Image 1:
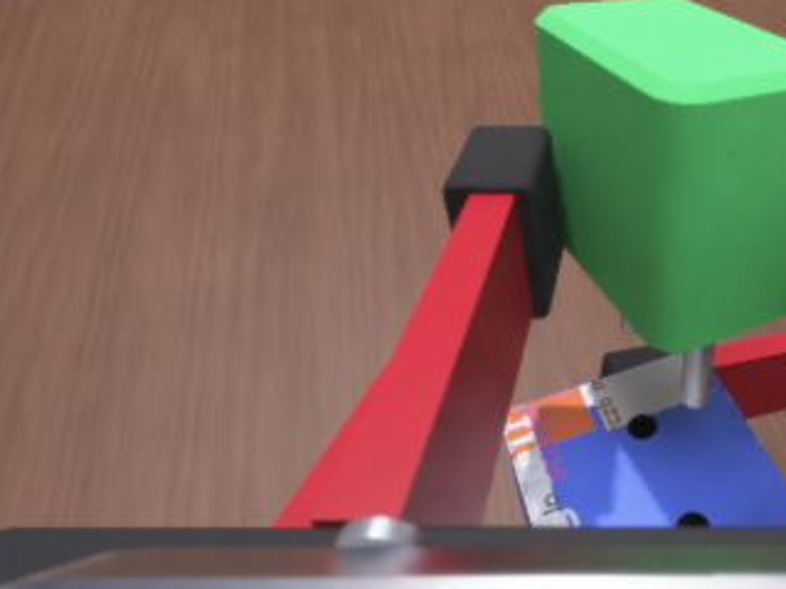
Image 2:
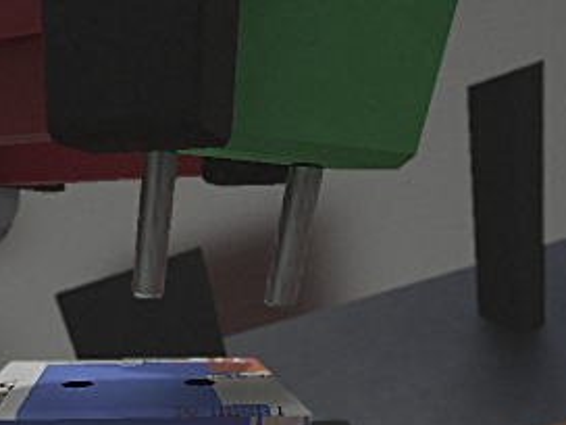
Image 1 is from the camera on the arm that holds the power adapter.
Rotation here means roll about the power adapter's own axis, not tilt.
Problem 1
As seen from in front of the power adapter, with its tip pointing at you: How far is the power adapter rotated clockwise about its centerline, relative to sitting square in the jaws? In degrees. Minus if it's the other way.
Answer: 31

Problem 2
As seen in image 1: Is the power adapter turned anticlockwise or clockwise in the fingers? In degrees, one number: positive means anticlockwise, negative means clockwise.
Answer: 31

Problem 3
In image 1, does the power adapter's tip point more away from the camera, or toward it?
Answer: Away

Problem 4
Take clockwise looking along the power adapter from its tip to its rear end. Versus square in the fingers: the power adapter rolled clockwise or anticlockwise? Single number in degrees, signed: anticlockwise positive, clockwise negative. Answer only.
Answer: -31
